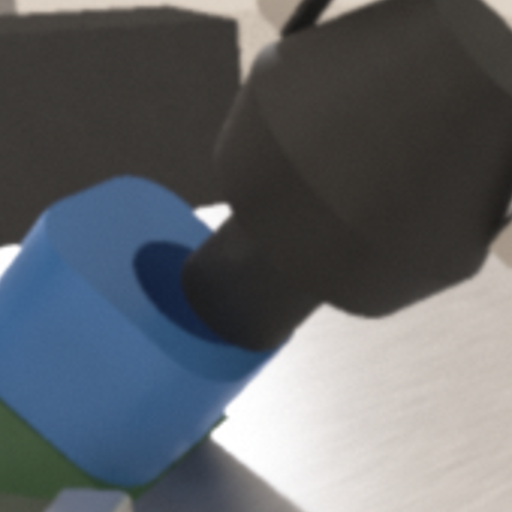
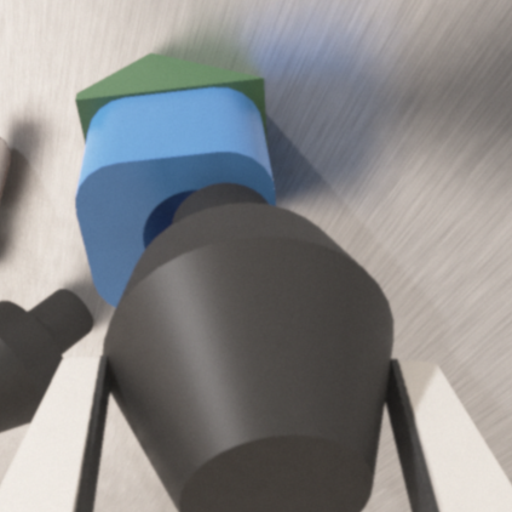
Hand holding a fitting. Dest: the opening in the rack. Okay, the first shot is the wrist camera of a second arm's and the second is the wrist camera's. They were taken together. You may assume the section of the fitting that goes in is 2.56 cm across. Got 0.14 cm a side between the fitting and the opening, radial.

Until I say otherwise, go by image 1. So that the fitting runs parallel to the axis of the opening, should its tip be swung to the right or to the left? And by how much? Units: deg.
4 degrees right
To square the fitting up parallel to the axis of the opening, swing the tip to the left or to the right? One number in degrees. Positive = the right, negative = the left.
4
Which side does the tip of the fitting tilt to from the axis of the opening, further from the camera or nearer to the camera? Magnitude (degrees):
1 degree further
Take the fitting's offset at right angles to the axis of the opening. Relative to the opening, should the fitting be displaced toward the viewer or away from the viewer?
Toward the viewer
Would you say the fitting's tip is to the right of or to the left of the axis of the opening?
Right
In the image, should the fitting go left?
Yes
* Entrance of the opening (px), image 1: [196, 292]
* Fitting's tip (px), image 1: [231, 305]
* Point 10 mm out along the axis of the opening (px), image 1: [223, 261]
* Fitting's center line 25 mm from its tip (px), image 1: [305, 231]
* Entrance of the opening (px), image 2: [198, 238]
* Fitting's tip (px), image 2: [222, 225]
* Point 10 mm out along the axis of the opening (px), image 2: [199, 262]
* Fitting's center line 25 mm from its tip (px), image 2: [235, 288]
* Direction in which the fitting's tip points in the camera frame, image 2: [-0.07, -0.66, 0.75]
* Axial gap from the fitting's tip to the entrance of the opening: 0.001 m
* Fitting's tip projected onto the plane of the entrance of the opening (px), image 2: [222, 223]
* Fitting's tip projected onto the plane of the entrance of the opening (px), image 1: [228, 308]
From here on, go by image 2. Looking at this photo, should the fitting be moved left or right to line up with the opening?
It should be moved left.
